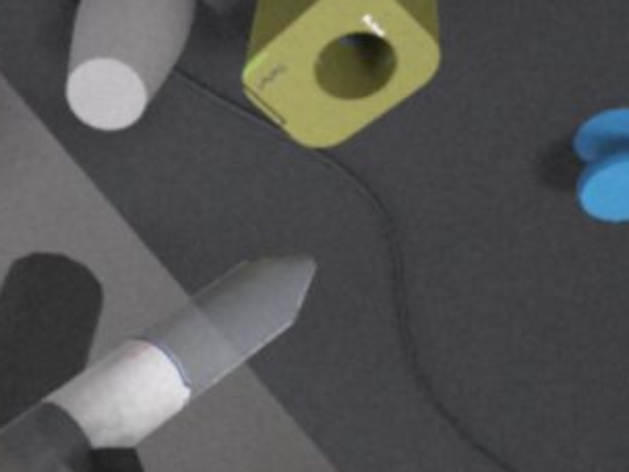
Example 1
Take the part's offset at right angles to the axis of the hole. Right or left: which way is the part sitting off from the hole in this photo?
left

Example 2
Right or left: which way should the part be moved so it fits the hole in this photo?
right

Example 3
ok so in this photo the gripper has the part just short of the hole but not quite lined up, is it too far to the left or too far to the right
too far to the left

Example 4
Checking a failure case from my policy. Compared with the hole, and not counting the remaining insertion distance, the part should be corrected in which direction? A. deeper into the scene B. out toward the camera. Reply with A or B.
B

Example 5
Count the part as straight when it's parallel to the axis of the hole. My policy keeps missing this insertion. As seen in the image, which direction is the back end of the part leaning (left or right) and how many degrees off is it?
Left, 32.0 degrees

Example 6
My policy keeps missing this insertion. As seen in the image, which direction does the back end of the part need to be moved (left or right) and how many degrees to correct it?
Right, 32.0 degrees

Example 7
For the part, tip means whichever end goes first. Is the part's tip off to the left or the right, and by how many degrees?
The right, 32.0°

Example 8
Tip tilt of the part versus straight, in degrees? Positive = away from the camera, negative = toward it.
+10.2°

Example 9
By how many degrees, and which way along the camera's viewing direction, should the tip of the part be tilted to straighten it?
10.2° toward the camera
